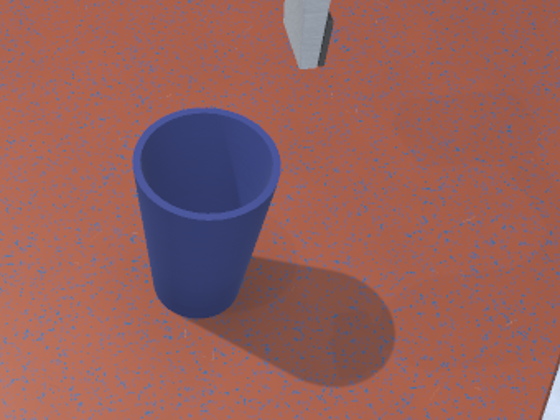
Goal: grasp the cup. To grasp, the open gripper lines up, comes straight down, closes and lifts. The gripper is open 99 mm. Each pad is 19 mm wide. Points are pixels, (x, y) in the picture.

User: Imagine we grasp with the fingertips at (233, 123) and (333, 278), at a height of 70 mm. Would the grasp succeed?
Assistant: No
